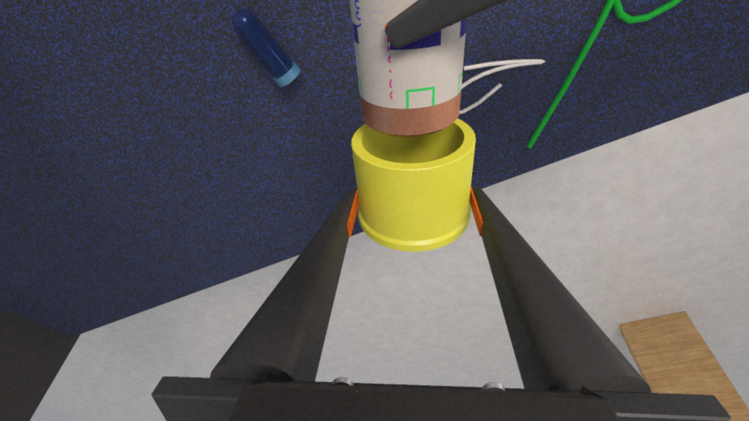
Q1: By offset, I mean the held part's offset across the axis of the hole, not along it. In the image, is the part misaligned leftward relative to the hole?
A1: Yes
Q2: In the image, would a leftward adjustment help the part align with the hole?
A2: No
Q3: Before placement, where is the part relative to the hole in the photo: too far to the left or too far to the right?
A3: It's too far to the left.
